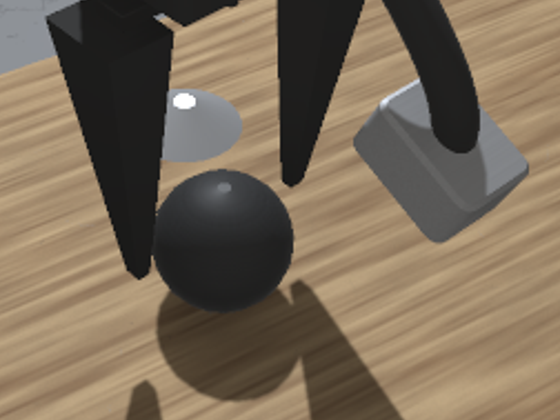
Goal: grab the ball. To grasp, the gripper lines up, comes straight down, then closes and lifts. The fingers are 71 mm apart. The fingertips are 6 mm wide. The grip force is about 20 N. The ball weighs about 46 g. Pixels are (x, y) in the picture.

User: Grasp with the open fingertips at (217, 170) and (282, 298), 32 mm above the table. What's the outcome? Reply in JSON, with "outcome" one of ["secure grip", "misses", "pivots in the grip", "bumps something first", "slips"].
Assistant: {"outcome": "secure grip"}
